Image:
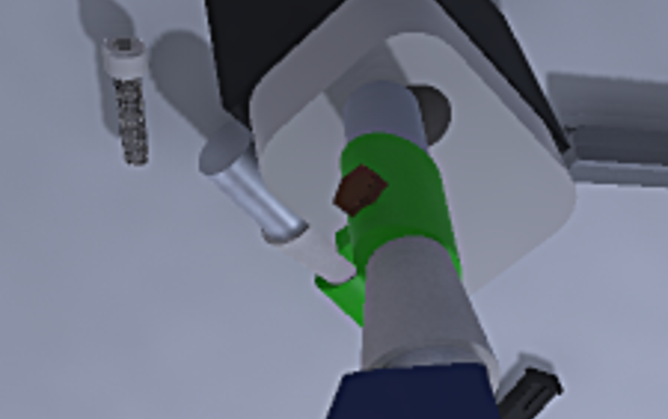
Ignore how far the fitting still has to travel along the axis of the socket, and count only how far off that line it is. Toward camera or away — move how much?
4.2 mm away from the camera.
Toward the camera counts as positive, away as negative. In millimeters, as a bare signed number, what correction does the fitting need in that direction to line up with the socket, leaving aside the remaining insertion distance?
-4.2
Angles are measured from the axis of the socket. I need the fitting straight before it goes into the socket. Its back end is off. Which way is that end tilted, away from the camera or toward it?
Away from the camera.
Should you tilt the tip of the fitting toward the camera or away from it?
away
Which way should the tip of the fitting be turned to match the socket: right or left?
Left
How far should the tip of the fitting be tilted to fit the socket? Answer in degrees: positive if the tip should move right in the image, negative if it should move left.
-5.1°
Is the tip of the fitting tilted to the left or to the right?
The tip is tilted to the right.
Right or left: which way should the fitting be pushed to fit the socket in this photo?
It should be pushed to the right.
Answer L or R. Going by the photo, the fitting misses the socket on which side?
L
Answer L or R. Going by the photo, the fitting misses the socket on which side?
L
